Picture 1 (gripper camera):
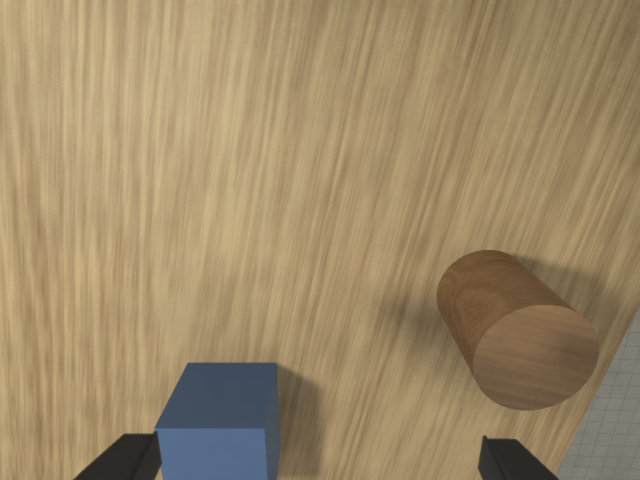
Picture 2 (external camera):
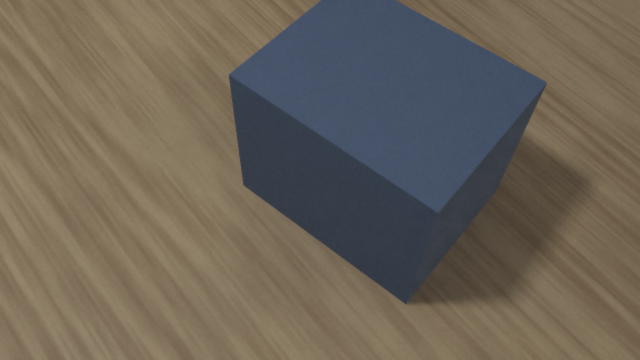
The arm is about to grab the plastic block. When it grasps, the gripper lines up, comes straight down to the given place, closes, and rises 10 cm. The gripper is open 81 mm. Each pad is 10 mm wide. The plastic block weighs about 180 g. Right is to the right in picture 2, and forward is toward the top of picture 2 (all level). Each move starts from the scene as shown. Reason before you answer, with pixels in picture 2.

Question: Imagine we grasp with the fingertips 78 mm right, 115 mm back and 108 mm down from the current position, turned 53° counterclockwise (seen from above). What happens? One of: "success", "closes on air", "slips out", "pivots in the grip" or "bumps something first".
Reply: Open fingertips: (444, 55) and (544, 269)
Their height above the table: 30 mm
Way in: clear.
The fingers overlap it by 25 mm from their tips.
They meet a corner or a slope.
That's too steep for friction to hold.
Answer: slips out

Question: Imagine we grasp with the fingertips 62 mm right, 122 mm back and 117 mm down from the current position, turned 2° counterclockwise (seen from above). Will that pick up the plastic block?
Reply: Open fingertips: (354, 281) and (497, 109)
Their height above the table: 20 mm
Way in: clear.
The fingers overlap it by 34 mm from their tips.
Width at the pads: 53 mm
Once gripped, the pads press on it head-on.
Weight: about 180 g
Center of mass: (378, 139), 21 mm horizontally from the middle of where it's gripped
The pads can hold that.
Answer: Yes.

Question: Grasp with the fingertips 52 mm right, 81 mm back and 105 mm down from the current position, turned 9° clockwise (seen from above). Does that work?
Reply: Open fingertips: (302, 122) and (477, 6)
Their height above the table: 33 mm
Way in: a finger hits the plastic block at (288, 63).
Answer: No.

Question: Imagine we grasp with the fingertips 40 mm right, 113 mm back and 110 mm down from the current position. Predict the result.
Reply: Open fingertips: (273, 238) and (437, 75)
Their height above the table: 27 mm
Way in: clear.
The fingers overlap it by 27 mm from their tips.
Width at the pads: 53 mm
Once gripped, the pads press on it head-on.
Weight: about 180 g
Center of mass: (378, 139), 2 mm horizontally from the middle of where it's gripped
The pads can hold that.
Answer: It's held firmly, and lifts cleanly.
